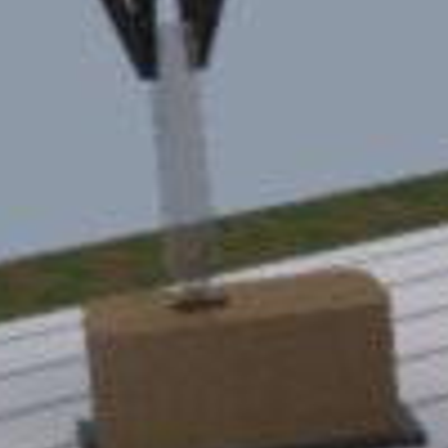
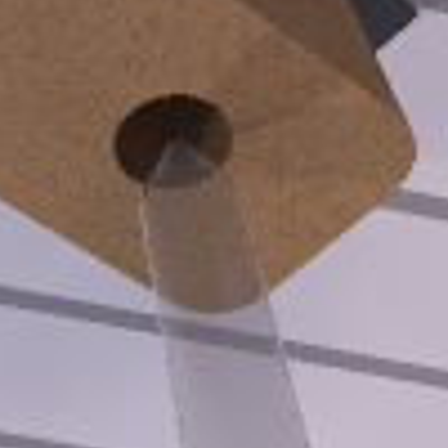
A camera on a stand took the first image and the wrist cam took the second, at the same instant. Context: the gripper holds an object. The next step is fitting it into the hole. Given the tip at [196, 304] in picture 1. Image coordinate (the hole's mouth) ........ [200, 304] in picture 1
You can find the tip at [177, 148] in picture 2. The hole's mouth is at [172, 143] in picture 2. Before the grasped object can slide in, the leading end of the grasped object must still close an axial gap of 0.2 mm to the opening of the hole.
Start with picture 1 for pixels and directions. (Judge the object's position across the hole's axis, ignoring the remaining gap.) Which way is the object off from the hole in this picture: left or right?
left
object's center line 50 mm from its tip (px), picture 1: [180, 144]
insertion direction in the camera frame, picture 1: [0.09, 0.98, 0.15]
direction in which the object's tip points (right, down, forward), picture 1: [0.09, 0.98, 0.15]
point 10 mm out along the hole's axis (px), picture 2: [181, 182]
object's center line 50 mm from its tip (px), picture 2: [230, 382]
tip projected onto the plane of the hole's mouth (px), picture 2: [177, 148]
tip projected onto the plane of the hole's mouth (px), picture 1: [196, 304]
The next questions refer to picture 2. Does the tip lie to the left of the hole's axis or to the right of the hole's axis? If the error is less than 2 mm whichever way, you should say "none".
none
